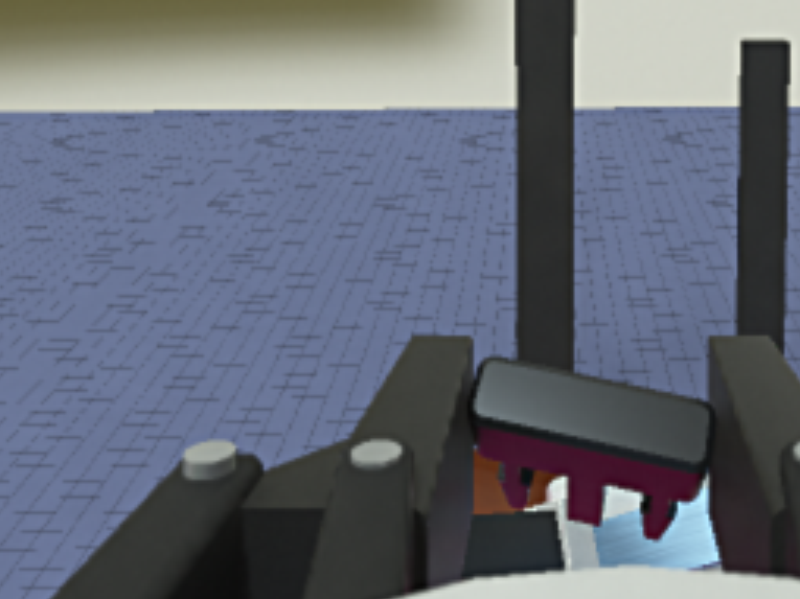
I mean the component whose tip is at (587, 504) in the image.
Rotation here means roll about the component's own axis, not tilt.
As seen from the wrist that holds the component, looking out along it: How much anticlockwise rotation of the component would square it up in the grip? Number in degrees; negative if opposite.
11.9

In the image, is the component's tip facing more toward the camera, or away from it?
away

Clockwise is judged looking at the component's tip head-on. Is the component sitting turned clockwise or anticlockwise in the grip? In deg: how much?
11.9° anticlockwise
